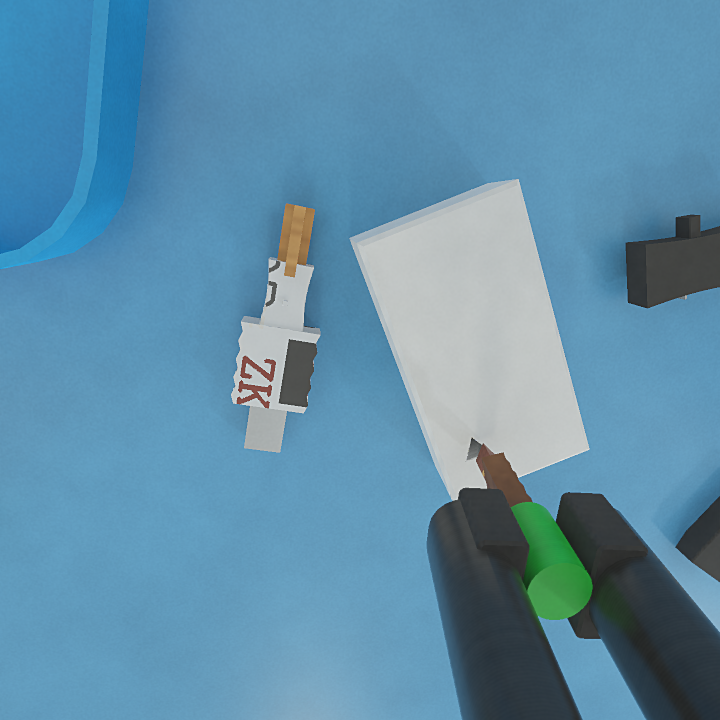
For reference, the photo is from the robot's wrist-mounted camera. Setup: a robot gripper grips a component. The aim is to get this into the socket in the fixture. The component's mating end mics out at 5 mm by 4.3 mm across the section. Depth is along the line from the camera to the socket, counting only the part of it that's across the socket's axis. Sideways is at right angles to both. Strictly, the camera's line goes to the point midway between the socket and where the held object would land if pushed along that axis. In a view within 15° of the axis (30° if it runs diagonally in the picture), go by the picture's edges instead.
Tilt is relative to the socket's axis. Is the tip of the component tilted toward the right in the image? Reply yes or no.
yes
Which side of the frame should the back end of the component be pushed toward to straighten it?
Right
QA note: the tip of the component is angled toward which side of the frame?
Right
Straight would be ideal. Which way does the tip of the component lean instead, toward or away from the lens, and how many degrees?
Toward the lens, 2°
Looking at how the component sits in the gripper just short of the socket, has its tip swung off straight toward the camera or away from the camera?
Its tip has swung 2° toward the camera.
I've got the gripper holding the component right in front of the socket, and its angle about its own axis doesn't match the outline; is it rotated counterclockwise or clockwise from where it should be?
It's rotated 6° clockwise from where it should be.
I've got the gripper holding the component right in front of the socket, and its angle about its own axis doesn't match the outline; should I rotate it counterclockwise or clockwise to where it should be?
Rotate it 6° counterclockwise.
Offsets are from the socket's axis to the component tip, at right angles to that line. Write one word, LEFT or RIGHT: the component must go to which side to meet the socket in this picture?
LEFT
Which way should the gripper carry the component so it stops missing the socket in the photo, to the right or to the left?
It should carry it to the left.
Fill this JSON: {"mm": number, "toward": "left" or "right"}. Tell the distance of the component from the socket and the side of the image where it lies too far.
{"mm": 1, "toward": "right"}
